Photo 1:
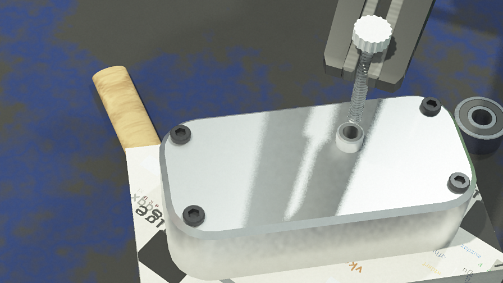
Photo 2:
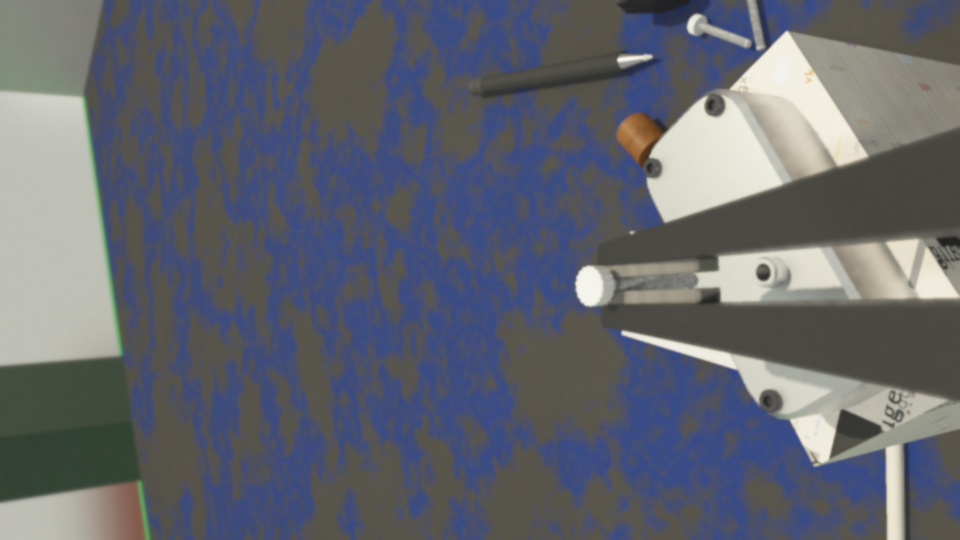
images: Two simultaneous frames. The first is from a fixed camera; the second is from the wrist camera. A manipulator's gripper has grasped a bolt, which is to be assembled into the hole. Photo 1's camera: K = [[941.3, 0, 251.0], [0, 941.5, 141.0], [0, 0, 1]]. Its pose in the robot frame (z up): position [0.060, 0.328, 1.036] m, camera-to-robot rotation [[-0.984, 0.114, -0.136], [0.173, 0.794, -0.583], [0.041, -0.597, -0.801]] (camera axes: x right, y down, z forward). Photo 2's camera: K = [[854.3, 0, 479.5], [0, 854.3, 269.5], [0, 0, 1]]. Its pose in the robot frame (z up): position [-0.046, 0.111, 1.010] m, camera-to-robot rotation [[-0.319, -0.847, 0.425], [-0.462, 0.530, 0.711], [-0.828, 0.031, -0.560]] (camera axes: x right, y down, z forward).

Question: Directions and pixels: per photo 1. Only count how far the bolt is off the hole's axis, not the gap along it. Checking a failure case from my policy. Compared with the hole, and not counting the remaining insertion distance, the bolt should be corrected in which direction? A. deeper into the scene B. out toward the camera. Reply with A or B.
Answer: A
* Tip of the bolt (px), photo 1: (354, 118)
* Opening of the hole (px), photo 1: (350, 132)
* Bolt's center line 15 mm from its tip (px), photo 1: (363, 71)
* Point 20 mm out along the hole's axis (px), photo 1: (362, 74)
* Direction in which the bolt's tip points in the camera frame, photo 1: [-0.04, 0.60, 0.80]
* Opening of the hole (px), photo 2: (763, 272)
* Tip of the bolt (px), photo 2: (693, 280)
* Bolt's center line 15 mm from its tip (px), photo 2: (638, 283)
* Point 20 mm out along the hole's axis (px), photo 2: (694, 275)
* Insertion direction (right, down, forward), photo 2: [0.83, -0.03, 0.56]
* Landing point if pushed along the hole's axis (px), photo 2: (737, 278)
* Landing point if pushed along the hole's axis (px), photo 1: (346, 154)
